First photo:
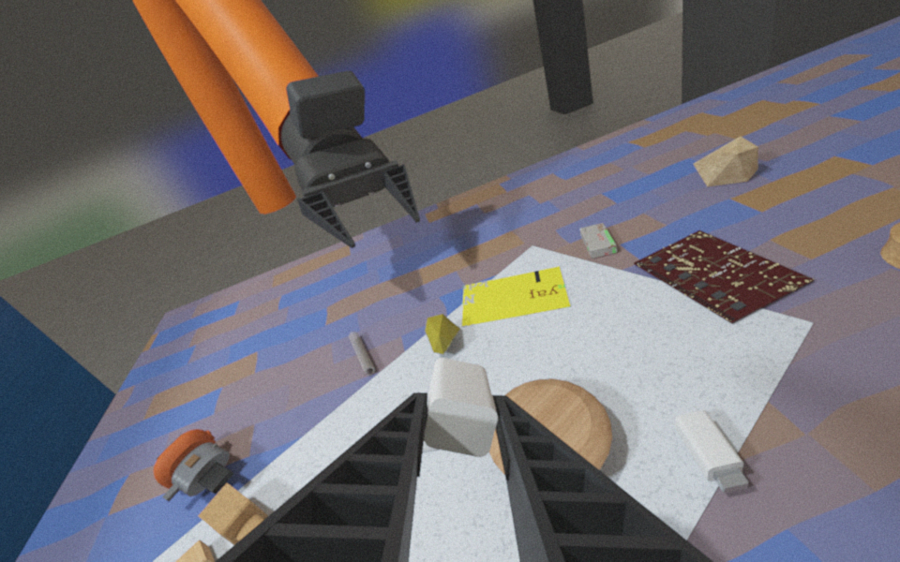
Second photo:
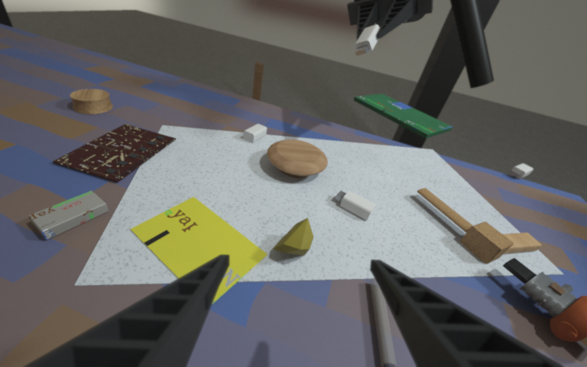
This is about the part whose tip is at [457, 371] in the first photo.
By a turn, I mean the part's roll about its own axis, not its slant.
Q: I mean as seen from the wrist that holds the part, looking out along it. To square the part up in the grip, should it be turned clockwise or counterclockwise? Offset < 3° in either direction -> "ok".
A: Counterclockwise
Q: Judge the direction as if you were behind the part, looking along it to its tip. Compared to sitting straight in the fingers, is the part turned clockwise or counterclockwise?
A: Clockwise
